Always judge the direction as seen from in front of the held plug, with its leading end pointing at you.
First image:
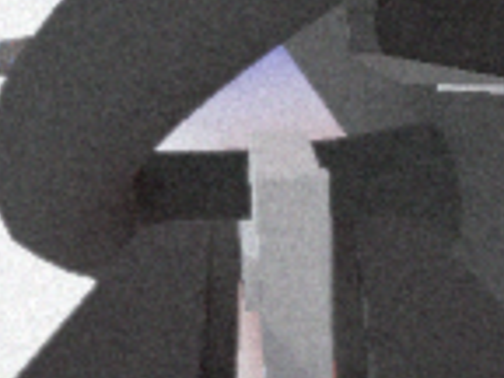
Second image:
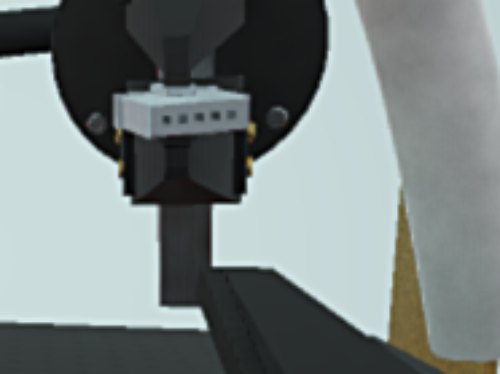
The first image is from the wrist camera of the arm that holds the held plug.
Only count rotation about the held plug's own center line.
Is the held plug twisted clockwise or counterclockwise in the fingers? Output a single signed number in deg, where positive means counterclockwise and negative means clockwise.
-1
